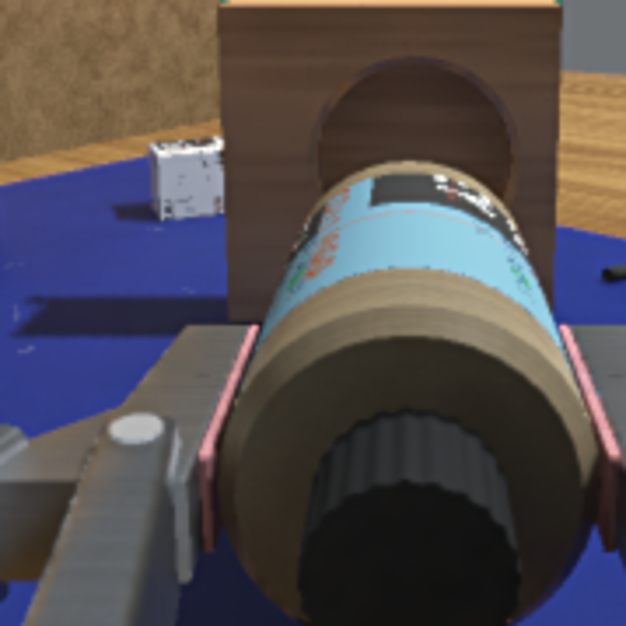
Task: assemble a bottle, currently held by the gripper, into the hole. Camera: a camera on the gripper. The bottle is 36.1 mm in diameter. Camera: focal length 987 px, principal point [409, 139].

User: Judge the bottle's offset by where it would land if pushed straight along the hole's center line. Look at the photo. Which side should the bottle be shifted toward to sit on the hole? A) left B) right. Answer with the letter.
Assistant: B
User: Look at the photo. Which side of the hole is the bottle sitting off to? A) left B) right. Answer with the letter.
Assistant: A
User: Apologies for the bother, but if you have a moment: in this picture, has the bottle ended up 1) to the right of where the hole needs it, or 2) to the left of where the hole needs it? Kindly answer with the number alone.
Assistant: 2
